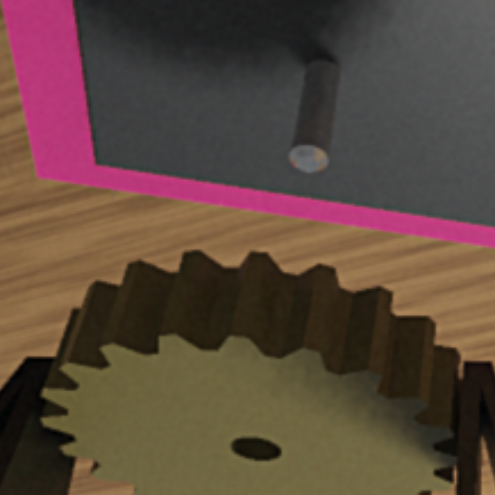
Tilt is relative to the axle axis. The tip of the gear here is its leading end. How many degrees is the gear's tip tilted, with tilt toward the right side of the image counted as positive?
2°

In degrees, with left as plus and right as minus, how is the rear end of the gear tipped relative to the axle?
+2°

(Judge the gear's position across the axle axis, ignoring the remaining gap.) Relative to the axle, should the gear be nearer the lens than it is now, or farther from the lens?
Nearer

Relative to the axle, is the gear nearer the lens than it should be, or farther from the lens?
Farther

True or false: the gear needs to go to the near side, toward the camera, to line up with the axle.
True
